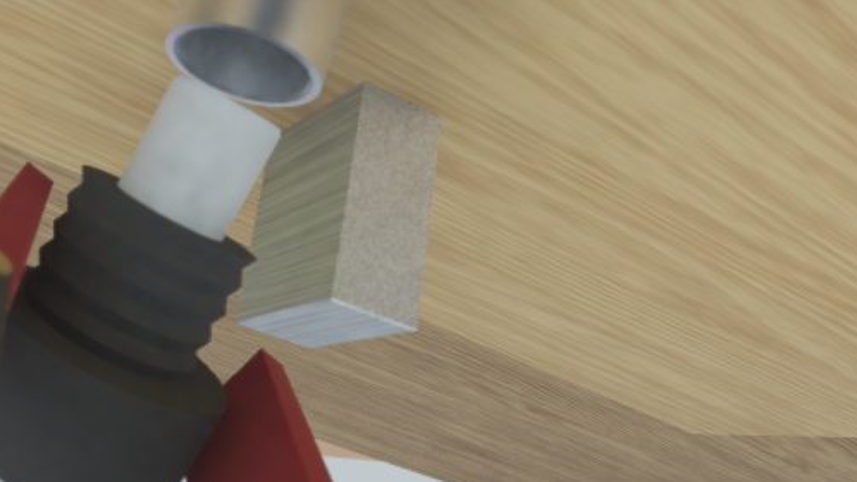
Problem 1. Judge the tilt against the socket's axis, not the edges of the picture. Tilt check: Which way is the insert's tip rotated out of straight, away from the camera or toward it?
The tip is rotated 19° toward the camera.
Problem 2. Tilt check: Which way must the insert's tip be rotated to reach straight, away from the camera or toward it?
The tip must be rotated 19° away from the camera.
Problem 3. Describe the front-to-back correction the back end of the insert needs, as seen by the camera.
Leaning toward the camera
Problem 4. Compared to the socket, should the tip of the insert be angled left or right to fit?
Left.
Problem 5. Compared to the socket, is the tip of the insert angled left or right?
Right.
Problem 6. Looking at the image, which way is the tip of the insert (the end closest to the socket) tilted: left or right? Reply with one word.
right
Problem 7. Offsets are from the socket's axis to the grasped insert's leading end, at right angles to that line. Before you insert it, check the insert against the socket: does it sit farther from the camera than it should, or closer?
Farther
